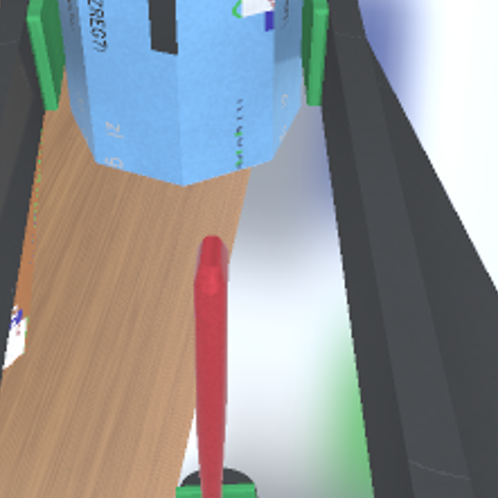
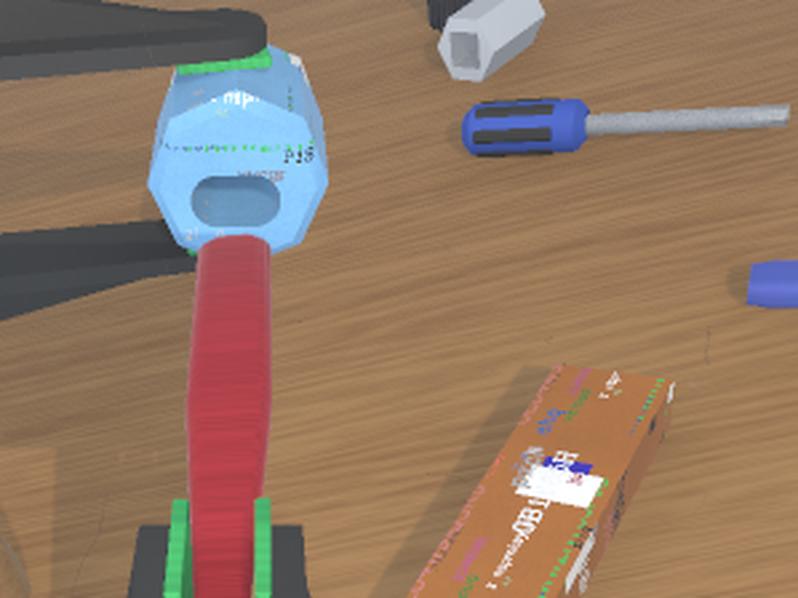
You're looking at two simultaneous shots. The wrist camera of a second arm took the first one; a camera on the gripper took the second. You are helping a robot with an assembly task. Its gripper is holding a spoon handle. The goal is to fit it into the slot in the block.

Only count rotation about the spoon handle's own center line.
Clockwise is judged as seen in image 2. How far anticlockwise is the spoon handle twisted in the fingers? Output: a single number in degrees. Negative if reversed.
4.5
